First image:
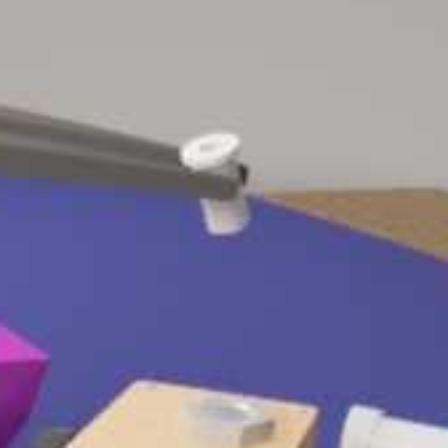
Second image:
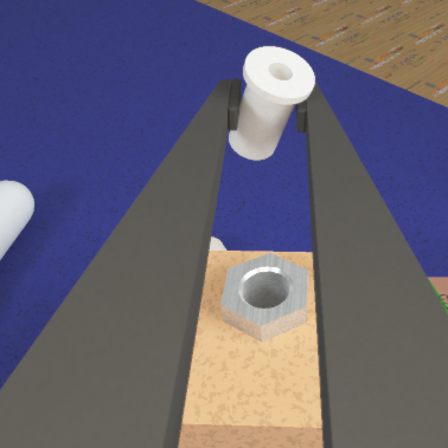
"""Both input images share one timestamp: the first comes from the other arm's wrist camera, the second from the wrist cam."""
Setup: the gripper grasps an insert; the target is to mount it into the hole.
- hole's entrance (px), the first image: (228, 410)
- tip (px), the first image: (229, 223)
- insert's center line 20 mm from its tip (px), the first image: (212, 159)
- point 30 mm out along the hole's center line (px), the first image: (234, 310)
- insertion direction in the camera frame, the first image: [-0.04, 0.90, 0.43]
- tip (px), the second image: (252, 141)
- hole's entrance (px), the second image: (265, 287)
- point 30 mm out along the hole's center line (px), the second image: (259, 209)
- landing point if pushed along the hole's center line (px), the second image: (265, 295)
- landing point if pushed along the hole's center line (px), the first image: (217, 409)

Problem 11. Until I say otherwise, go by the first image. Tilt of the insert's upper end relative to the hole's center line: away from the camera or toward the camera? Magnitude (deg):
toward, 17°

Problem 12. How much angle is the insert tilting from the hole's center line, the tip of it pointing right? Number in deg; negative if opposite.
16

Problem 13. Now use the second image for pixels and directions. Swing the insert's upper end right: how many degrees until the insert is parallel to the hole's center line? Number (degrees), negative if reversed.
-18

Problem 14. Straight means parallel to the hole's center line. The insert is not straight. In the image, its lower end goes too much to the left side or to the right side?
left

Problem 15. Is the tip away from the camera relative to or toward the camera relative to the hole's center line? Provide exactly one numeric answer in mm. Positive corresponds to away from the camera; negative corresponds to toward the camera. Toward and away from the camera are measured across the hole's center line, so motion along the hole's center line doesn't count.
-3

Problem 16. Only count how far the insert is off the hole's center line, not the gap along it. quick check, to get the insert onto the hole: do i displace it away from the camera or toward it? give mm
away from the camera, 3 mm
